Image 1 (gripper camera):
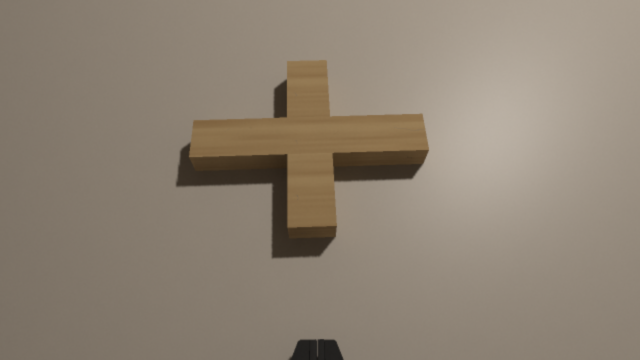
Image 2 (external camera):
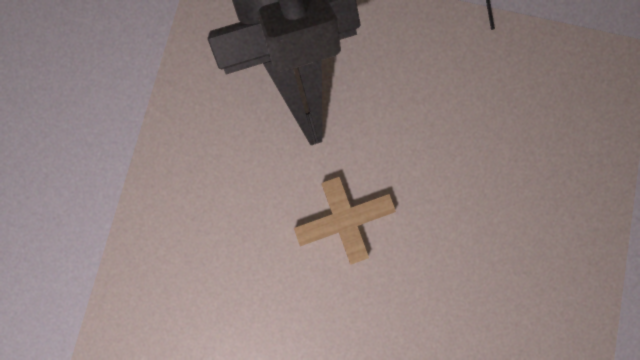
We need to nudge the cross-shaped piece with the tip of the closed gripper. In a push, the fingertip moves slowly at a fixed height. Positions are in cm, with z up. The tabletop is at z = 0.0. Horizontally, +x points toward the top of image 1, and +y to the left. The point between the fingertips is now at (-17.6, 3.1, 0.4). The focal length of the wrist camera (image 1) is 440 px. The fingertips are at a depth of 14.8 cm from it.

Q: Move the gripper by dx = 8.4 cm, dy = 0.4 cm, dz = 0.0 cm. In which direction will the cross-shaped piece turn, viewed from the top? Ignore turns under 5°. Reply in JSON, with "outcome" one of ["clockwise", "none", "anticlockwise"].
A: {"outcome": "none"}

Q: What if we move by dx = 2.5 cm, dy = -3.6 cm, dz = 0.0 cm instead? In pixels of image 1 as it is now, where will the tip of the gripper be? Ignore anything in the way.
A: (415, 271)

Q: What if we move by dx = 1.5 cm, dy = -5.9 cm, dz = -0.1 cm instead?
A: (483, 299)

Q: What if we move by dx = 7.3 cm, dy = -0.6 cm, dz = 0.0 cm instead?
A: (331, 157)
